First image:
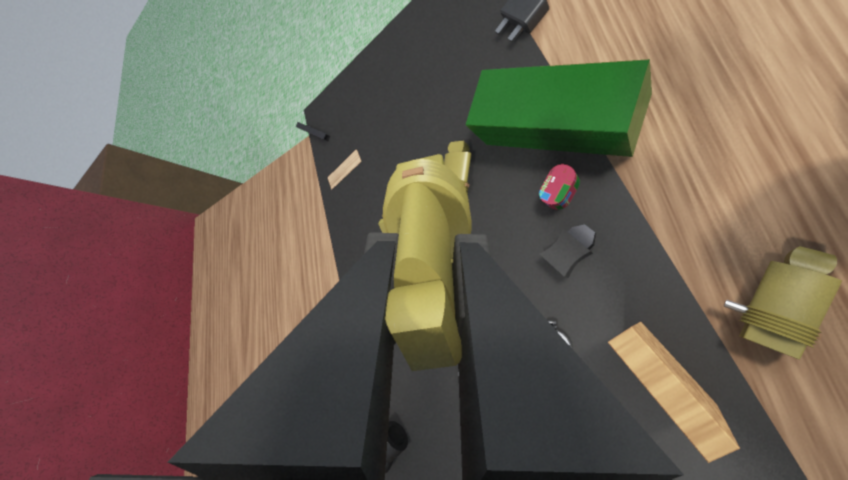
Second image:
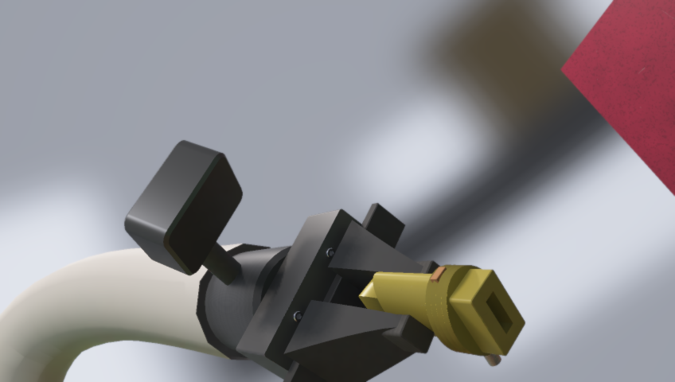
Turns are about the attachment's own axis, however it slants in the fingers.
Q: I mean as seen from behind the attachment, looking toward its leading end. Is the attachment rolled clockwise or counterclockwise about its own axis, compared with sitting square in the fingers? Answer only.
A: counterclockwise
